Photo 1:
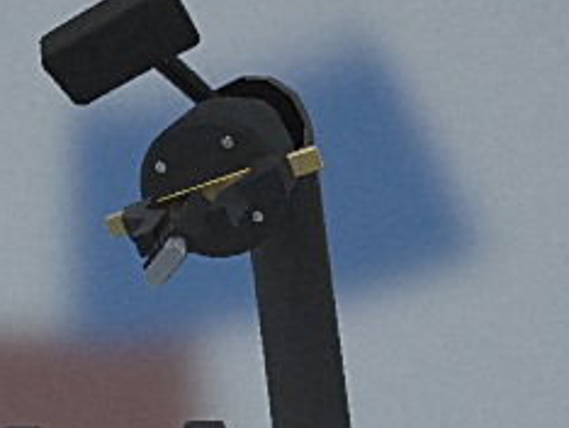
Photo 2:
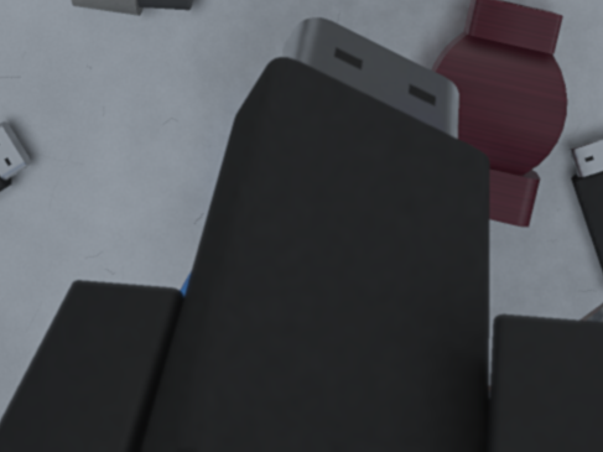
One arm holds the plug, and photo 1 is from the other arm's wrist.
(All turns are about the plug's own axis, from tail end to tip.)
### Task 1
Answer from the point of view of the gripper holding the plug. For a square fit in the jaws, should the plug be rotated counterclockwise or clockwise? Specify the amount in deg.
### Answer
counterclockwise, 31°

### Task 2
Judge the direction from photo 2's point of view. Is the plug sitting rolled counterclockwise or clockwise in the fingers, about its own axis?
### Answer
clockwise
